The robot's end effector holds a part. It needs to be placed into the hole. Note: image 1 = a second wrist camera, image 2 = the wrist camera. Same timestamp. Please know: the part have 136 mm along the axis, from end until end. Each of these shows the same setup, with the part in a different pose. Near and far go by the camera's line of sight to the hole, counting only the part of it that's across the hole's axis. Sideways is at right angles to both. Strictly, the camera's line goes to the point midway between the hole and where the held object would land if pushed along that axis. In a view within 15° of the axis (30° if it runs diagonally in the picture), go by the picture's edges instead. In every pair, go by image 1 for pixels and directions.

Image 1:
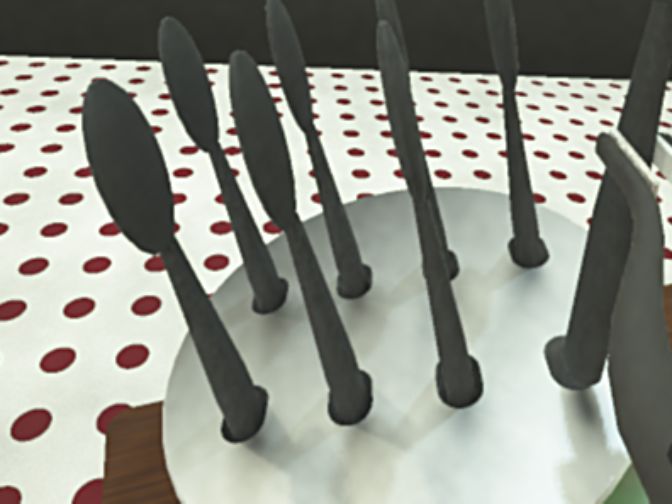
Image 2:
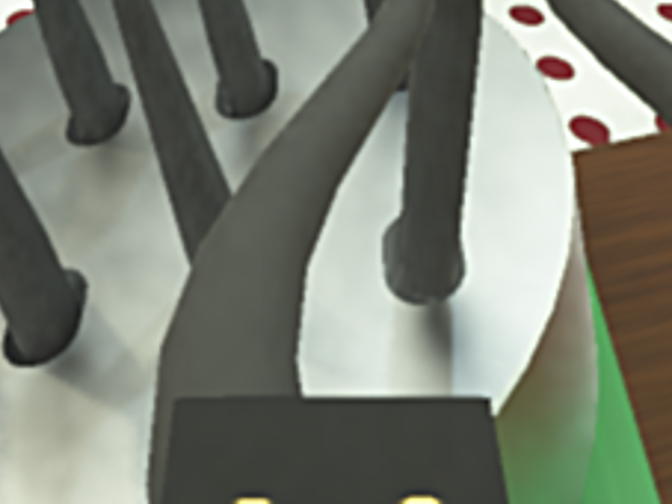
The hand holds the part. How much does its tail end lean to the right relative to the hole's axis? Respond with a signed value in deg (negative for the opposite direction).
12
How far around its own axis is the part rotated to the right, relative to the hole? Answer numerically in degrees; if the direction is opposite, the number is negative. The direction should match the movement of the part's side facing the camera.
0
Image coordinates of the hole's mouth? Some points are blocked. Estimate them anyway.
(570,361)
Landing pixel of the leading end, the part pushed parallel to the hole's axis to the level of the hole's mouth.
(580,384)

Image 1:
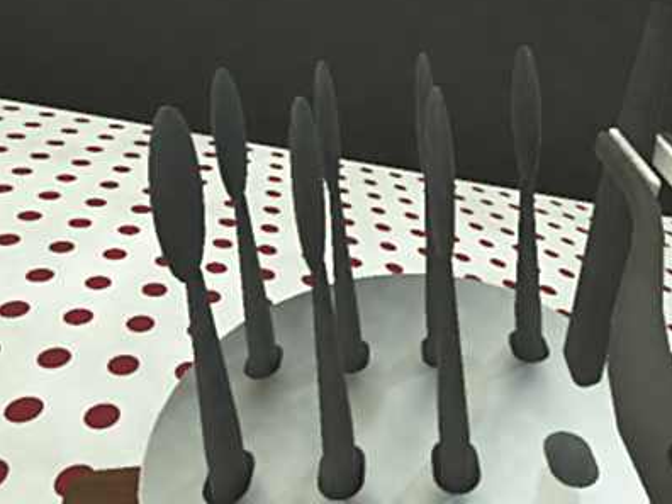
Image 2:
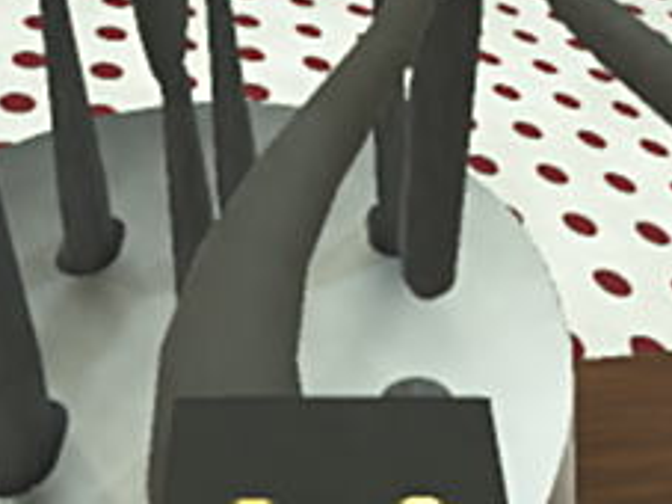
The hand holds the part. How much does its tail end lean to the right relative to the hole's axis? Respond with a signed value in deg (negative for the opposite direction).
8
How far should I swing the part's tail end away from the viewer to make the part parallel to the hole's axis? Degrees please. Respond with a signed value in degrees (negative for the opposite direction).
9
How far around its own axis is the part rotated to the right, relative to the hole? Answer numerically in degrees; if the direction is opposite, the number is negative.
1
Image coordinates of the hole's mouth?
(570,458)
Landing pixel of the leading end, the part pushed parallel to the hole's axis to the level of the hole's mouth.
(578,454)

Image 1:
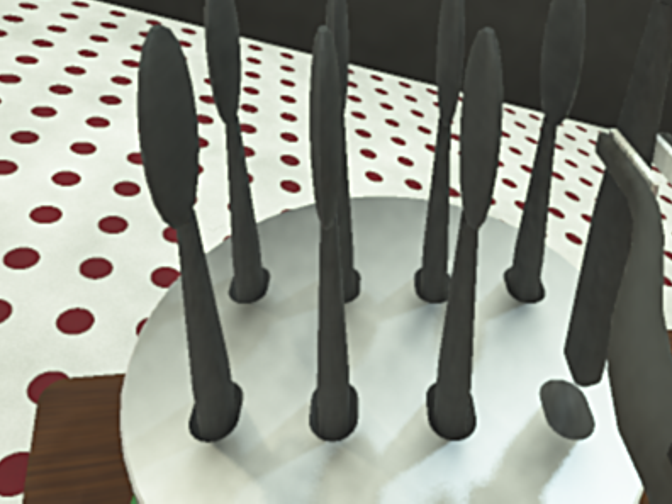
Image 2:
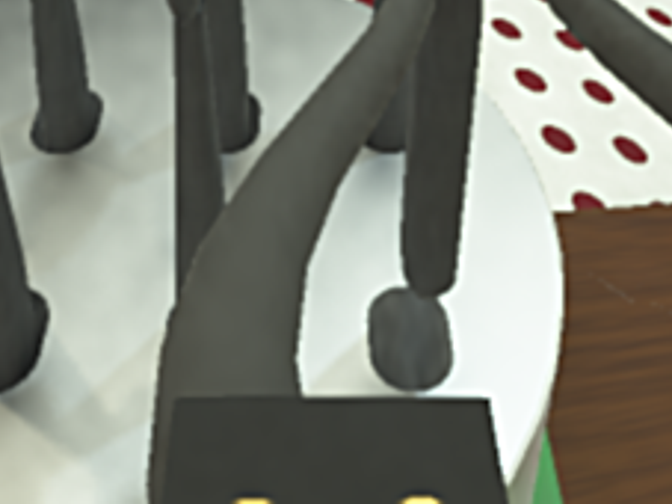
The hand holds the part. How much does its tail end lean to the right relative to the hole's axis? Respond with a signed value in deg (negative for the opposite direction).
0
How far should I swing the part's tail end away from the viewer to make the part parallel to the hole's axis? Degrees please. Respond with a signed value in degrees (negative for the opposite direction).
0
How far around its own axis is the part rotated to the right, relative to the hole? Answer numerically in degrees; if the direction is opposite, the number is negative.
0
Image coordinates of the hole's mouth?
(566,408)
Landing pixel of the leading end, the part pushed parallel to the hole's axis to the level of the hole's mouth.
(572,404)

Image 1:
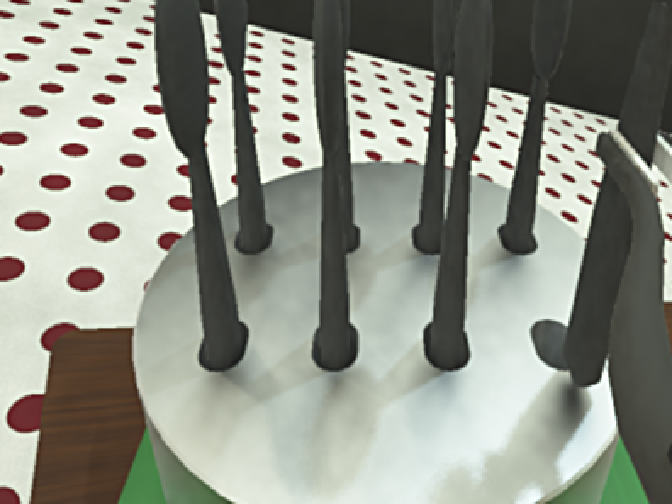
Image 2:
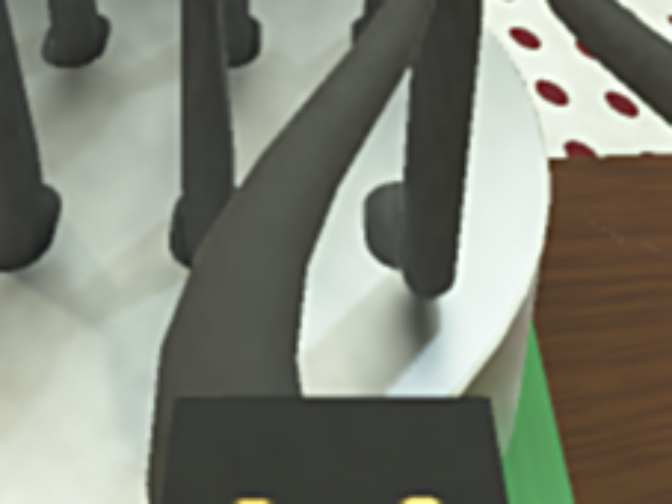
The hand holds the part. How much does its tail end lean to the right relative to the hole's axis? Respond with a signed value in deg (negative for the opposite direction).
0
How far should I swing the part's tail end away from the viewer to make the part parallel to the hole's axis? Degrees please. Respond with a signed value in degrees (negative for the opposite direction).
0
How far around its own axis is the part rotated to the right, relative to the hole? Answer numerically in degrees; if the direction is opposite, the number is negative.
0
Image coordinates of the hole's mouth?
(555,343)
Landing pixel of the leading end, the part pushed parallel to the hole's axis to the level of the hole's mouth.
(577,382)

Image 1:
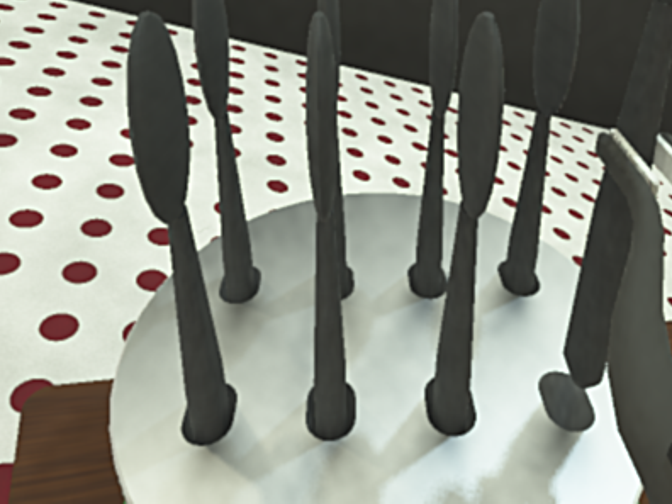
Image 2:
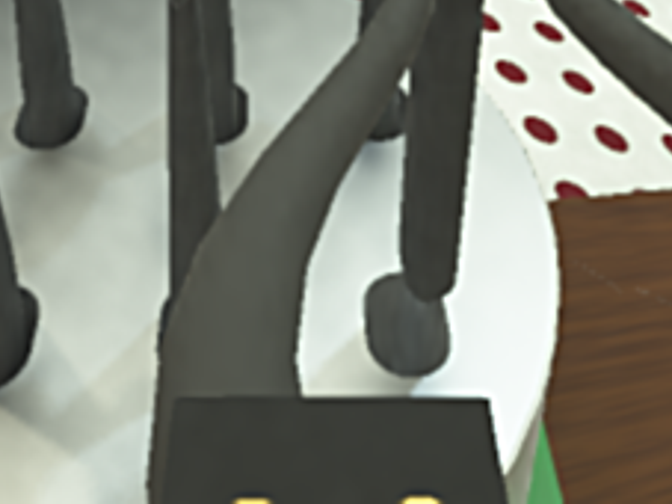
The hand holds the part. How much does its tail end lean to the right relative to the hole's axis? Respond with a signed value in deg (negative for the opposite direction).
0
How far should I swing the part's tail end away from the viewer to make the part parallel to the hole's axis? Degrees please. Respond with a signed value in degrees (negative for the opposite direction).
0
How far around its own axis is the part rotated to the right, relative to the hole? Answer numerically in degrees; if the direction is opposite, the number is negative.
0
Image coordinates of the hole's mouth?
(565,399)
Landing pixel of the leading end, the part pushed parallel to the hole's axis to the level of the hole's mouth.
(574,398)
